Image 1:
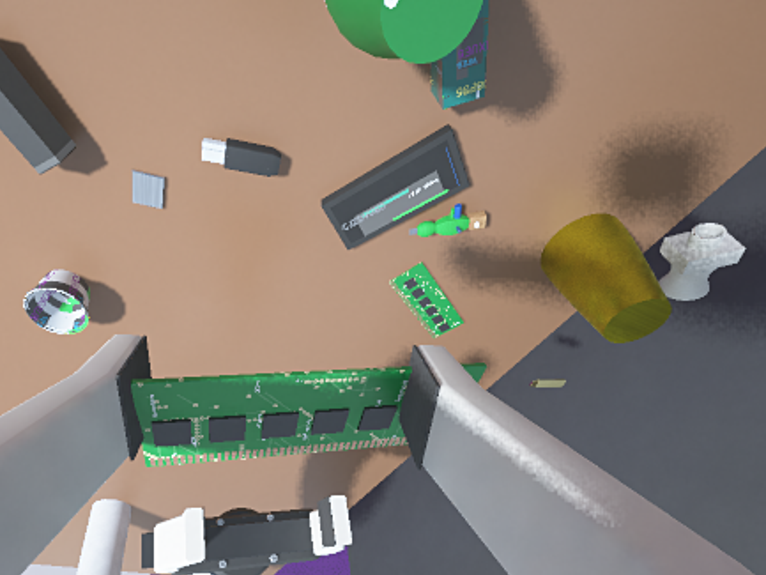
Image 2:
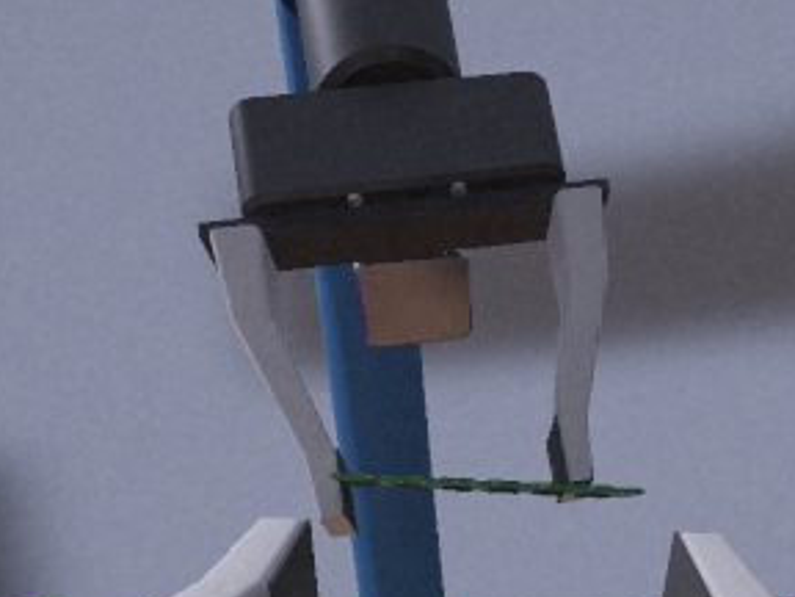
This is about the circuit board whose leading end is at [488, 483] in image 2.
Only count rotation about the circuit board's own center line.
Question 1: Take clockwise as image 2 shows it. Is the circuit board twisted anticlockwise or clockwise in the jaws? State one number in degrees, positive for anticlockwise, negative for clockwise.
-11.3
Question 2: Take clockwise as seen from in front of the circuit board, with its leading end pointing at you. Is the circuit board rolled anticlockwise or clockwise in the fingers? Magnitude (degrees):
Clockwise, 11.3°
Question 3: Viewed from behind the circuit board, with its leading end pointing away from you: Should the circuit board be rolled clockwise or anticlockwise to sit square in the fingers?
Clockwise
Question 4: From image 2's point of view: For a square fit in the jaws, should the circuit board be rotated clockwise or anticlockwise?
Anticlockwise
